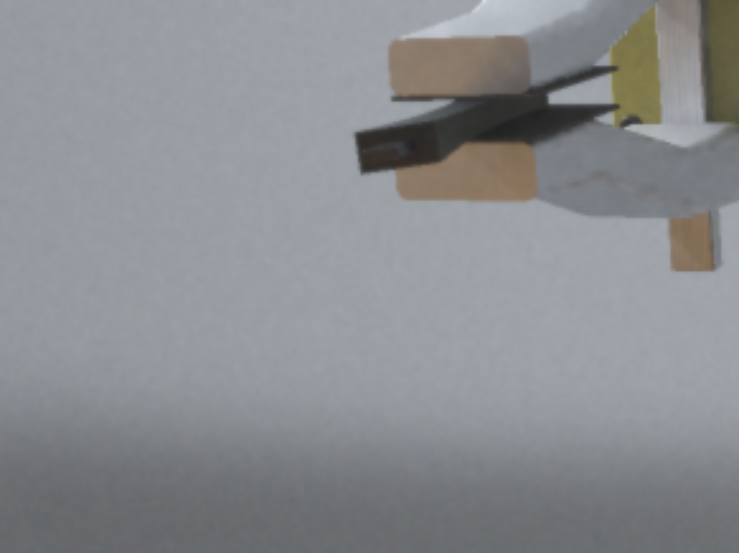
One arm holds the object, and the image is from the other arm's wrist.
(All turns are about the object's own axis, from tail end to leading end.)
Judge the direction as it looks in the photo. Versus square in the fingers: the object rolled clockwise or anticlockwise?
anticlockwise
